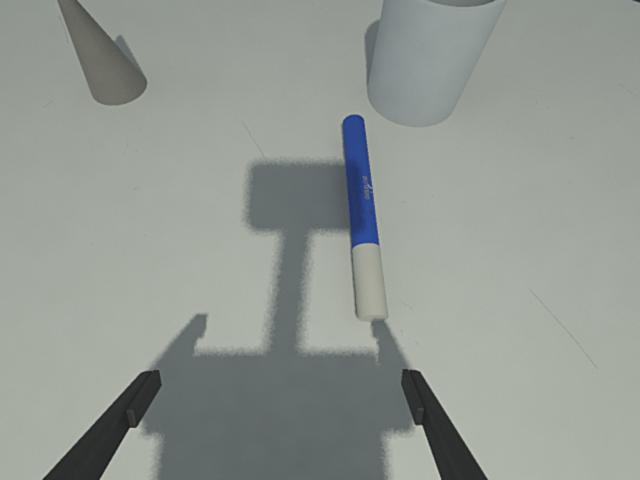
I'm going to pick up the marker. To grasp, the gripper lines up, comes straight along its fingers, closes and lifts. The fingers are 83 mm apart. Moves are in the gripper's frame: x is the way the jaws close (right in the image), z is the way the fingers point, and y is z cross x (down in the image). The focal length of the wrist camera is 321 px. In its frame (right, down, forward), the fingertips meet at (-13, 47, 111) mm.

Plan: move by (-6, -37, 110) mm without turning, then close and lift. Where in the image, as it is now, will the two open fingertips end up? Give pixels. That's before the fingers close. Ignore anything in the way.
(220, 202) and (351, 203)

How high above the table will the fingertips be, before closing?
4 mm

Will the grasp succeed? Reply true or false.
false

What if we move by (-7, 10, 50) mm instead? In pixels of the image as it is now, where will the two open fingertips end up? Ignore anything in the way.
(194, 320) and (359, 320)

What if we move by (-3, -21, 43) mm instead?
(190, 270) and (374, 270)

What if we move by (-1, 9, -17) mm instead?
(138, 440) and (411, 437)

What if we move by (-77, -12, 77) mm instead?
(79, 259) and (230, 260)
